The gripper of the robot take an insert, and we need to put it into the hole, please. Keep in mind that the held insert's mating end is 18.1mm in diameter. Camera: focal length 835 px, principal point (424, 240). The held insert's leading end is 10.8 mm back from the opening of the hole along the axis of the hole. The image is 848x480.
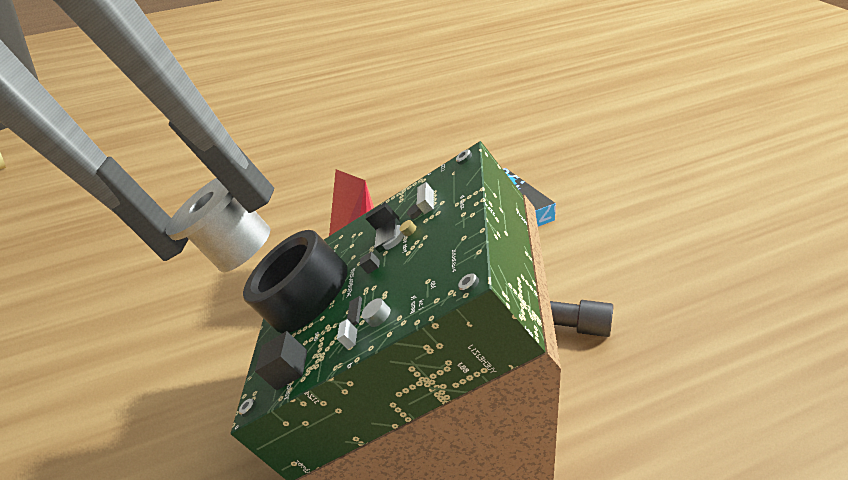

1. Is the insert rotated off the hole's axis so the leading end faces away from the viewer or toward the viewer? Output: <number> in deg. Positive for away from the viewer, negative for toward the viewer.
1

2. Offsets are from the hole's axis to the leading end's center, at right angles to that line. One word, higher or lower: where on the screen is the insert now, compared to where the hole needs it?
lower

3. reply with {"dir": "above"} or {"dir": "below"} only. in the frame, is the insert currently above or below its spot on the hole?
{"dir": "below"}

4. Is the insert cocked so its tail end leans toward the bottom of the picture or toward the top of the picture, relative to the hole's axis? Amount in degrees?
2° up

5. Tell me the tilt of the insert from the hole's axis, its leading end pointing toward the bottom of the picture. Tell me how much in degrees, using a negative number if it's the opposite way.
2

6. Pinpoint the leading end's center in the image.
(244, 248)

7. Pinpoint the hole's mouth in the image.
(279, 264)

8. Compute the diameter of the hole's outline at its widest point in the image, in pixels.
65

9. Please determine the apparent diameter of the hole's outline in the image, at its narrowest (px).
23

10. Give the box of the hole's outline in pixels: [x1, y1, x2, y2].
[254, 240, 303, 289]

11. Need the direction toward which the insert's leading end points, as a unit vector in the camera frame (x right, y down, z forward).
[0.56, 0.70, 0.44]

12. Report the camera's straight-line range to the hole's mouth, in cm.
24.0 cm

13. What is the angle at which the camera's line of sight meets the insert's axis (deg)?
71

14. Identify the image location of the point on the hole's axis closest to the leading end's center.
(253, 239)
